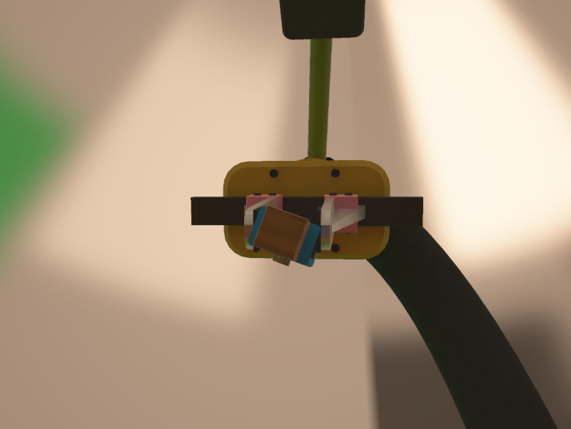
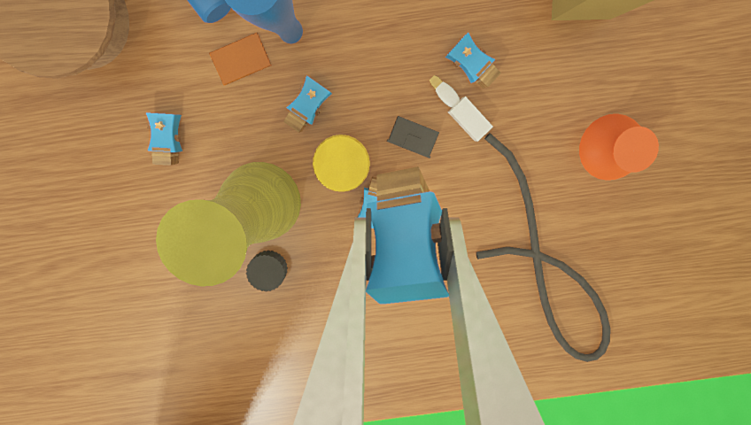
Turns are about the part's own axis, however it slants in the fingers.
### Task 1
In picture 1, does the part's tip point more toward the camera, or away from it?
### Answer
Toward
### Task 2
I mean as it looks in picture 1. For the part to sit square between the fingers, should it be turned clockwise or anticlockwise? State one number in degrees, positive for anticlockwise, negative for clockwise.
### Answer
20
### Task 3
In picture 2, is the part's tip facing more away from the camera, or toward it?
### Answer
Away
